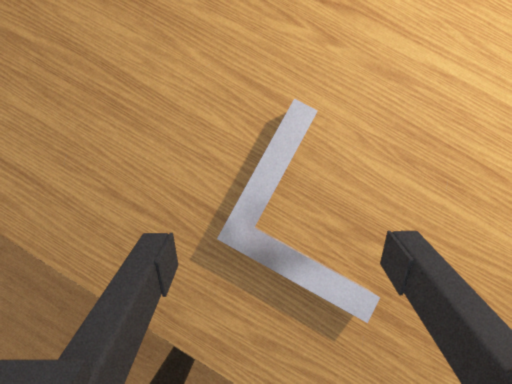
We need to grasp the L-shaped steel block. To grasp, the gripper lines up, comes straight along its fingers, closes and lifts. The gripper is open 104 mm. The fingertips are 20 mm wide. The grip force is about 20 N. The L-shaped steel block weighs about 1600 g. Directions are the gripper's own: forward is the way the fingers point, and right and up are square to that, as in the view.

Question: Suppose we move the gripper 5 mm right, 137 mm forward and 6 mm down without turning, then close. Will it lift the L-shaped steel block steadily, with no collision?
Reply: No.
